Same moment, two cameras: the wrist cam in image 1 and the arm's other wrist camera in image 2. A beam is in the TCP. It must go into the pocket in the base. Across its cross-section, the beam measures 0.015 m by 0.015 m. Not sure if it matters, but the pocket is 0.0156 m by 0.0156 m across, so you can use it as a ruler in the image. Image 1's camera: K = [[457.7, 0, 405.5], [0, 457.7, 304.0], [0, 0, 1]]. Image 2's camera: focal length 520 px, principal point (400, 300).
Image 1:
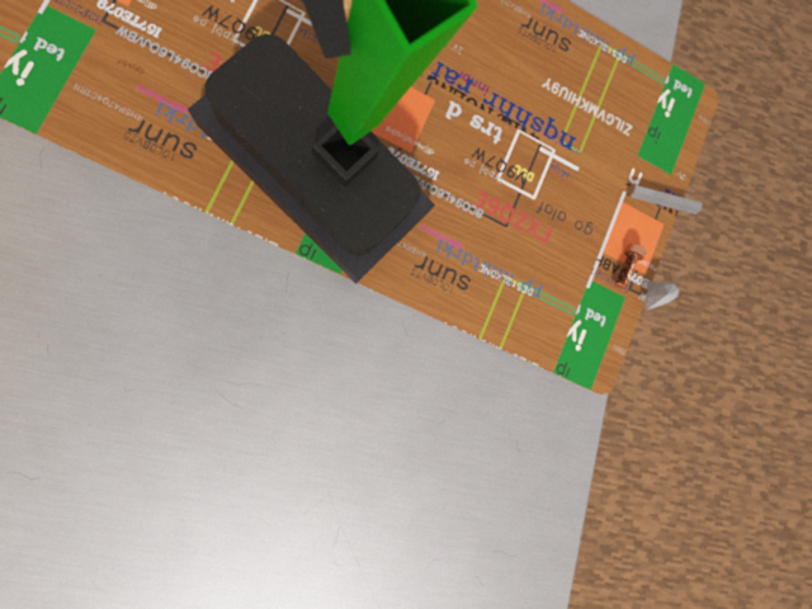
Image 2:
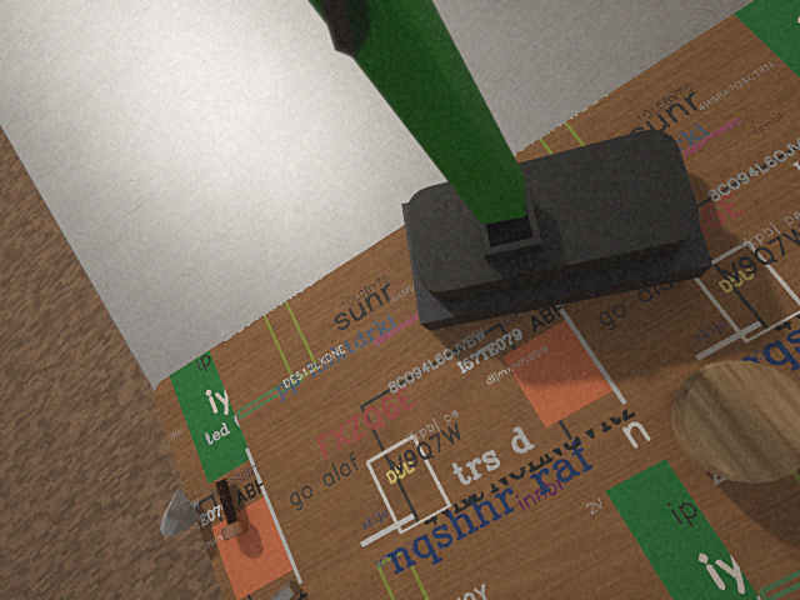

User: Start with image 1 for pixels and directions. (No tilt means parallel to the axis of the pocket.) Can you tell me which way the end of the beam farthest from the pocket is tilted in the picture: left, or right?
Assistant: Right

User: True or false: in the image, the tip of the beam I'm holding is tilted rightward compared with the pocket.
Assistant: False

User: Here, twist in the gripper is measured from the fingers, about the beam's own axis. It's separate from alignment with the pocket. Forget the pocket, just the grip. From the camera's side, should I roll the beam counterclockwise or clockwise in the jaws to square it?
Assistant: clockwise

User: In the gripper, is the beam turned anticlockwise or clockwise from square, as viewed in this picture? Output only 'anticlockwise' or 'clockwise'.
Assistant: anticlockwise

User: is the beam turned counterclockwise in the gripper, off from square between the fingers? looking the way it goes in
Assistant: yes

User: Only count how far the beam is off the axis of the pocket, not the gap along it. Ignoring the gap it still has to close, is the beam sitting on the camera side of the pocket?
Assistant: No

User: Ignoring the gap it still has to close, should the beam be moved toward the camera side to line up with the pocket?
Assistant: Yes

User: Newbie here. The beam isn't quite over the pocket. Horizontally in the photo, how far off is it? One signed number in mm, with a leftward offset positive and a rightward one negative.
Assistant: -1.2 mm

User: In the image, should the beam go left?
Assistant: Yes

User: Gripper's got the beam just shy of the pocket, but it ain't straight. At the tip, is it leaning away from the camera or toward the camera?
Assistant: Away

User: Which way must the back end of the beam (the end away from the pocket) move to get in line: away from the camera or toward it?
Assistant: Away from the camera

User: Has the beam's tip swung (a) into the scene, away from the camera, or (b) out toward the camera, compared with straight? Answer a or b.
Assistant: a

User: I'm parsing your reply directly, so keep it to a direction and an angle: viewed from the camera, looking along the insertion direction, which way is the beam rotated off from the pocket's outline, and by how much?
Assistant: clockwise 9°

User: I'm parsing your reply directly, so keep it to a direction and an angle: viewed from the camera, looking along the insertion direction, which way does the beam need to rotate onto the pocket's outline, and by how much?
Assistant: counterclockwise 9°
